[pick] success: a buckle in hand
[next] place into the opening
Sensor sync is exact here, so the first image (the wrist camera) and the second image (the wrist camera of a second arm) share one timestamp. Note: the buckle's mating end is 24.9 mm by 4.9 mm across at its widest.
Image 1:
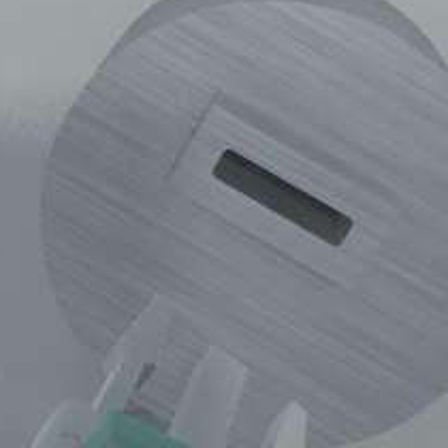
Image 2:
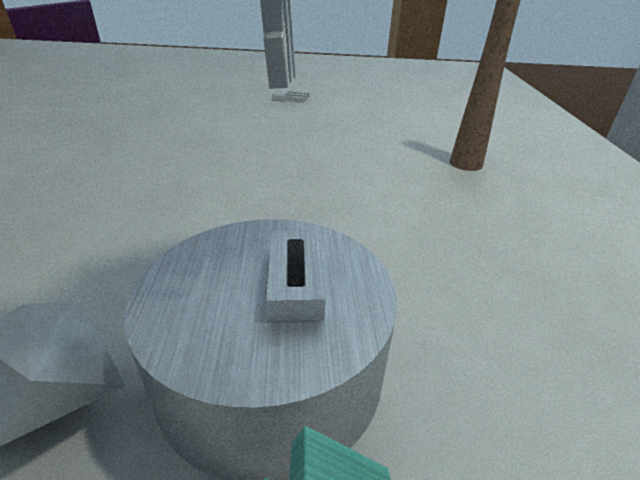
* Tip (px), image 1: (220, 367)
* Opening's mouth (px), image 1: (282, 197)
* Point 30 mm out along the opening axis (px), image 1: (282, 277)
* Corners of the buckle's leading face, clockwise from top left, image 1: (157, 295), (308, 413), (285, 440), (136, 323)
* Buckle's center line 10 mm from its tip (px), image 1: (203, 417)
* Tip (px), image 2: (283, 82)
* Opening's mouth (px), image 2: (295, 261)
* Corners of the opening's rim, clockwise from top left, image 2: (287, 239), (303, 239), (305, 286), (286, 287)
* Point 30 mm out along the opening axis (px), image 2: (295, 179)
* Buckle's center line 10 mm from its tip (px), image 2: (280, 41)
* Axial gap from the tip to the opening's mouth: 55.4 mm
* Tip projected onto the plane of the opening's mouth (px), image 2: (287, 249)
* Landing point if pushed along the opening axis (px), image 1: (240, 191)

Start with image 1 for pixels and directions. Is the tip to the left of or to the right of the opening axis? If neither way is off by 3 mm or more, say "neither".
Left

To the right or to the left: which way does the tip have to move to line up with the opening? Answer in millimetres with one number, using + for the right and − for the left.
7.5

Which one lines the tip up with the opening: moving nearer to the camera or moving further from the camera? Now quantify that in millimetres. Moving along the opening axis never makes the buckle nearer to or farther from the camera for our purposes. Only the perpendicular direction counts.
0.4 mm further

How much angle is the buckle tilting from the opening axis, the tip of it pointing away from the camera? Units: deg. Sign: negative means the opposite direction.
-1

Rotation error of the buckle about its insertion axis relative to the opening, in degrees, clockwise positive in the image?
+5

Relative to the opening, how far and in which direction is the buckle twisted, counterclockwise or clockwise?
It's twisted 5° clockwise.

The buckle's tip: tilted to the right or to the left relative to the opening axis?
Right
